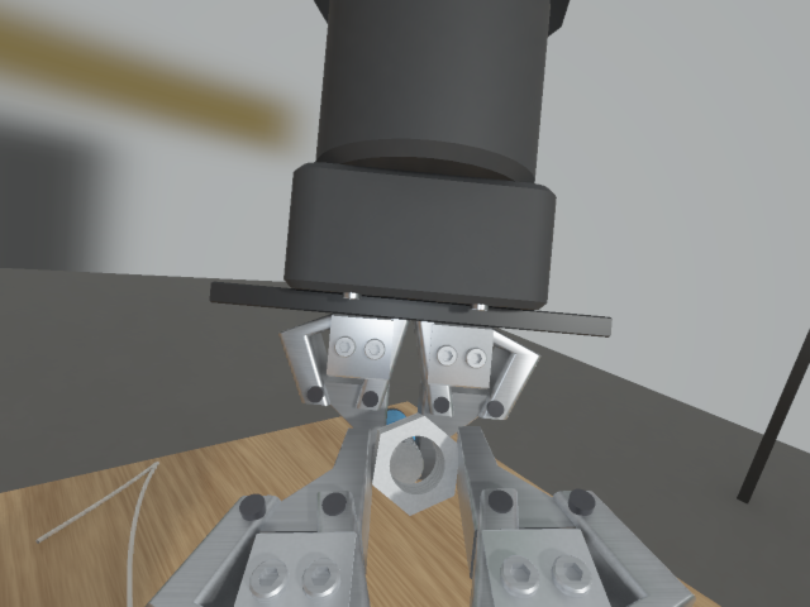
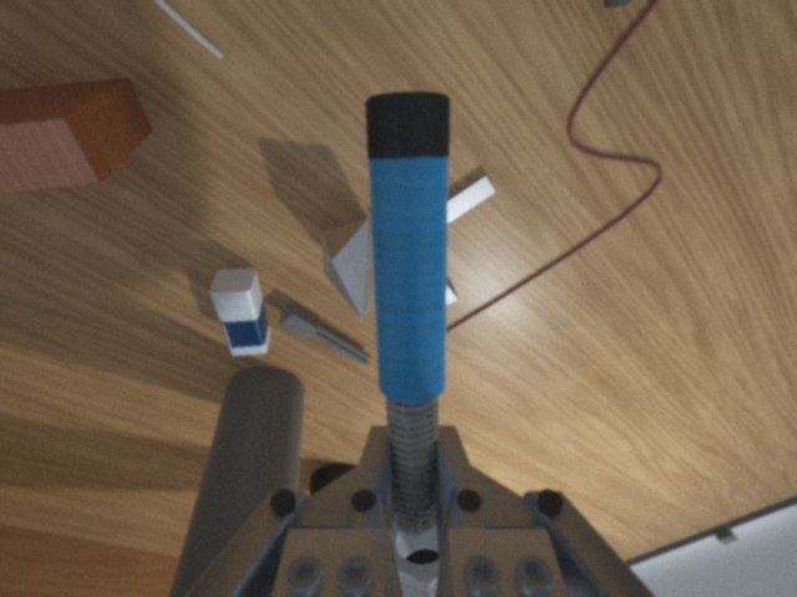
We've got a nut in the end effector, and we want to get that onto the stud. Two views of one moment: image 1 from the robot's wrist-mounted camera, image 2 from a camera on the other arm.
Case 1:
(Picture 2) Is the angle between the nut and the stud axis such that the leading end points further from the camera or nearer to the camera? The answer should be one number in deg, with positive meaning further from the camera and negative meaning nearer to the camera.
1
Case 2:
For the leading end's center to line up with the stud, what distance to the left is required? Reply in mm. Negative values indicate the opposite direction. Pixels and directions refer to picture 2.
1.9
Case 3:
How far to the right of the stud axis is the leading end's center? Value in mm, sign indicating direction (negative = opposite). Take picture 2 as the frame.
1.9
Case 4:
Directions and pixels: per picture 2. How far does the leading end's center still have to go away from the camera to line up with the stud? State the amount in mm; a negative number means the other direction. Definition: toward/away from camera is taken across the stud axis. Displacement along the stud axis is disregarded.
3.0
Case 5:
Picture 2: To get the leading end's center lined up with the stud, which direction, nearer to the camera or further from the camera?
Further
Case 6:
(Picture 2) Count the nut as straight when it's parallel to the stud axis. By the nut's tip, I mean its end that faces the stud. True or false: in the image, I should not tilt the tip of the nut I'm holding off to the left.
True
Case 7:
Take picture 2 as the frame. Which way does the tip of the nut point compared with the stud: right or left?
Left
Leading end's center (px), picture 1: [411, 456]
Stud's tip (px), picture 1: [401, 465]
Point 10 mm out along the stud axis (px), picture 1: [403, 473]
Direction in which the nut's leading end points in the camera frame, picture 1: [-0.13, 0.17, 0.98]
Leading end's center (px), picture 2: [422, 540]
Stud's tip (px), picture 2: [413, 516]
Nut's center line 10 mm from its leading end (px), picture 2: [425, 571]
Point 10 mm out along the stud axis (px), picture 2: [414, 547]
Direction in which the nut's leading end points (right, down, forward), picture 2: [-0.10, -0.95, -0.30]
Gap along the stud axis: 4.4 mm
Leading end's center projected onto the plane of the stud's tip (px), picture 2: [421, 526]
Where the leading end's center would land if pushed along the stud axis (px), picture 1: [409, 453]
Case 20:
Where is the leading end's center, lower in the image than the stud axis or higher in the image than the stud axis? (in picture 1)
Higher
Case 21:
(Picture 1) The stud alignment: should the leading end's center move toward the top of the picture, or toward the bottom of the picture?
Down
